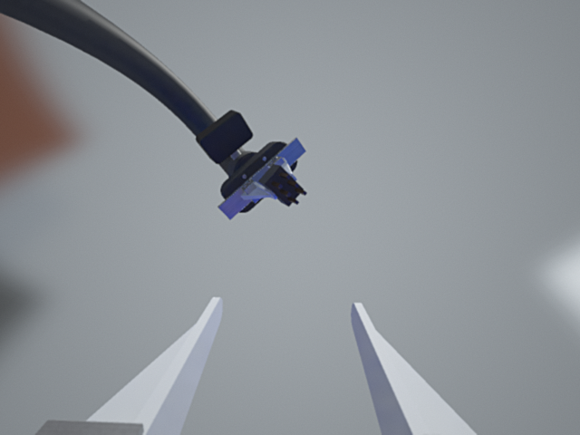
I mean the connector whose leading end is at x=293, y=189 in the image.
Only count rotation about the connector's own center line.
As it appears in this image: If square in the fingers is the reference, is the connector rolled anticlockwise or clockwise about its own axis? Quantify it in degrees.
anticlockwise, 7°

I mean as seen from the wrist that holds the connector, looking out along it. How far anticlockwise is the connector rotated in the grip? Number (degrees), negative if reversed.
-7
